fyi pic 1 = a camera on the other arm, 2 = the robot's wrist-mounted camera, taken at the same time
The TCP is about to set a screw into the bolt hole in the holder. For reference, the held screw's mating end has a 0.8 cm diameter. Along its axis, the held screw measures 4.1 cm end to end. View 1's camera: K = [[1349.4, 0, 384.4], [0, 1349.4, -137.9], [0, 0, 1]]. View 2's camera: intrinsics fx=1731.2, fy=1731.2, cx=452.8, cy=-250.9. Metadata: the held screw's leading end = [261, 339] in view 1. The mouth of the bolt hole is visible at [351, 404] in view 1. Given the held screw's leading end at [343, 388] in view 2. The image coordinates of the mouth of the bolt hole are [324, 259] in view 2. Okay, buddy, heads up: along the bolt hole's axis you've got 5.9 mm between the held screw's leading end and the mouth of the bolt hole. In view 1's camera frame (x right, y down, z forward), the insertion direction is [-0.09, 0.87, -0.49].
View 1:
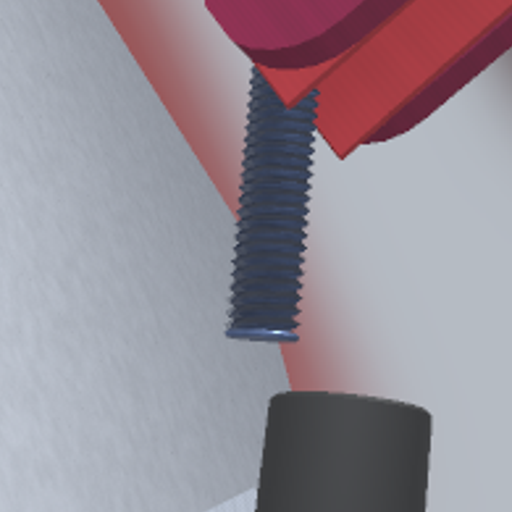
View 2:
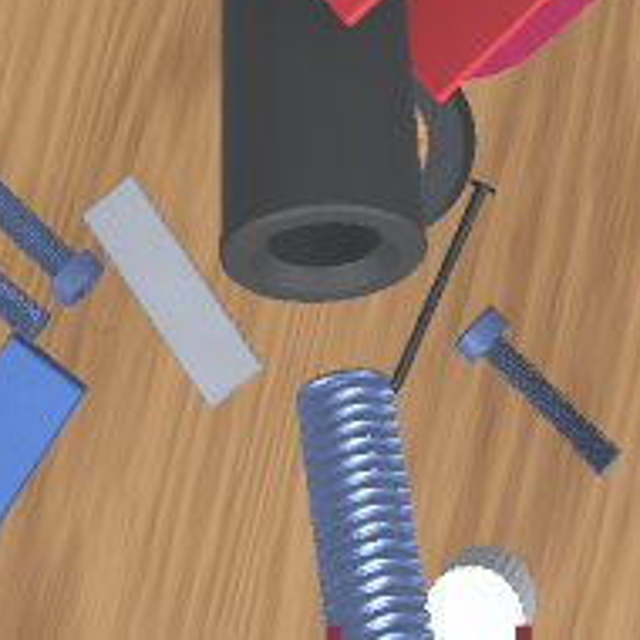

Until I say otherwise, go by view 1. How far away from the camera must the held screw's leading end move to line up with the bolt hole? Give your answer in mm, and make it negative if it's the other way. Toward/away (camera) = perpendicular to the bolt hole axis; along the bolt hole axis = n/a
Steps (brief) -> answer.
View 1: tip at [261, 339], bolt hole at [351, 404]
View 2: tip at [343, 388], bolt hole at [324, 259]
Let g be the gap along the axis, d the offset away from view 1's camera, and s the offset to the right in view 1
s ≈ -9.7 mm
In view 1 it looks 5.3 mm out along the axis: 0.99 g - 0.12 d = 5.3
In view 2 it looks 1.1 mm across the axis (right is positive): -0.86 d - 0.52 s = 1.1
Solving: g = 5.9 mm, d = 4.6 mm
So: -4.6
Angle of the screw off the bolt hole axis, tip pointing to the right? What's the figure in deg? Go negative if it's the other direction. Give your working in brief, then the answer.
Tip at [261, 339]
20 mm back along its center line: [279, 144]
If it were straight, that would be at [286, 149]
The difference has a component of 7.4 px to the left
At about 9.17 px/mm, that's 7.4 / 9.17 = 0.8 mm
Its back end leans asin(0.8 / 20) = 2° that way, so its tip points to the right
So: +2
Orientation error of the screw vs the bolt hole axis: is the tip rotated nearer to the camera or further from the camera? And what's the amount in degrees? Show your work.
Tip at [261, 339]
20 mm back along its center line: [279, 144]
If it were straight, that would be at [286, 149]
The difference has a component of 5.0 px nearer to the camera
At about 2.71 px/mm, that's 5.0 / 2.71 = 1.8 mm
Its back end leans asin(1.8 / 20) = 5° that way, so its tip points further from the camera
So: 5 degrees further
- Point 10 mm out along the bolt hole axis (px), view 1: [361, 299]
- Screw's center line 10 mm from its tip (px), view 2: [362, 516]
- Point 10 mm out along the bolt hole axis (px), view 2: [329, 386]
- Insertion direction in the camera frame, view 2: [-0.09, -0.74, 0.67]
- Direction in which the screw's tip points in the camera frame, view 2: [-0.19, -0.72, 0.67]
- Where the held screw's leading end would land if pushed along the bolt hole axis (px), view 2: [340, 317]
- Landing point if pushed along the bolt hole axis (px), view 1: [253, 400]
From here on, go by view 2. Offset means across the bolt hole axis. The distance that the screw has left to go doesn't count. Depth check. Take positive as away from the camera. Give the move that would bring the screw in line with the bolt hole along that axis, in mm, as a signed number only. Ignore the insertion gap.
-10.6
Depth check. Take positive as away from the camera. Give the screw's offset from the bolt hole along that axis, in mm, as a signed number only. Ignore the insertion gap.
+10.6
